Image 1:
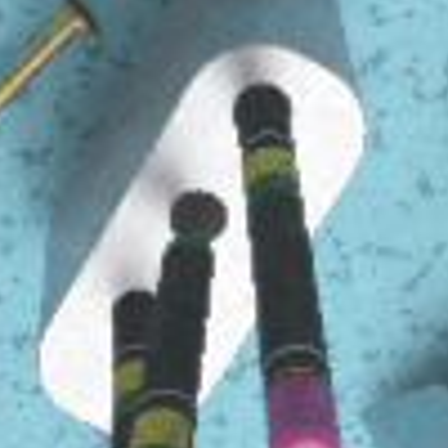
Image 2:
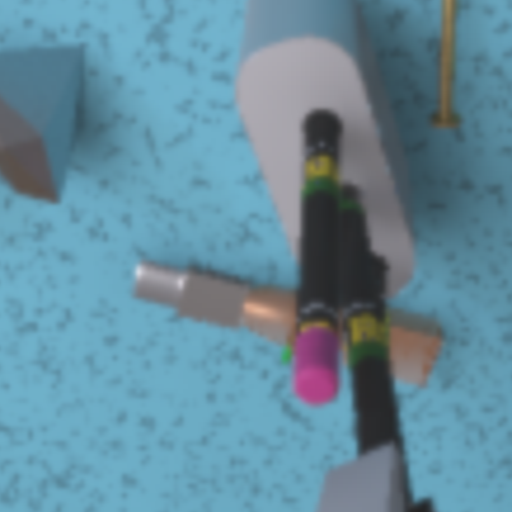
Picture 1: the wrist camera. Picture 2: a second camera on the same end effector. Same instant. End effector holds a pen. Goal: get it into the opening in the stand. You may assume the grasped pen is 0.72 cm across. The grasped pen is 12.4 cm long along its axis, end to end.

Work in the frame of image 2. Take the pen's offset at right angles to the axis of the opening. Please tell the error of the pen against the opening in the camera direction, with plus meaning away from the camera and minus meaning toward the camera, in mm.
-1.2 mm
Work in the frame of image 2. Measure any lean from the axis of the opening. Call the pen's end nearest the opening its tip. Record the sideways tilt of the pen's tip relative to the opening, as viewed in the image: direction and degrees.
Left, 3.4°
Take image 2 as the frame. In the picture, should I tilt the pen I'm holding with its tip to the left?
No
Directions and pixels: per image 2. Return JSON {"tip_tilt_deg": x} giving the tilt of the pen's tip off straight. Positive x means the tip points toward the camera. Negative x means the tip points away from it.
{"tip_tilt_deg": -3.4}
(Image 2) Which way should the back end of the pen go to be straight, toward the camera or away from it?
Away from the camera, by 3.4°.
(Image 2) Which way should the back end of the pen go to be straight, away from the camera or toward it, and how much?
Away from the camera, 3.4 degrees.
